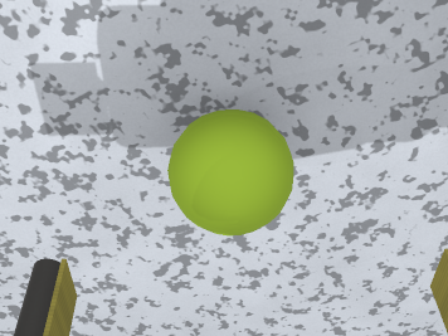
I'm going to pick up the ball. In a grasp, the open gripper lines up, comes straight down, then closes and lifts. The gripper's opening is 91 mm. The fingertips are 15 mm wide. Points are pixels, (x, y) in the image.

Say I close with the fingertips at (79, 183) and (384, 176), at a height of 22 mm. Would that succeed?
Yes
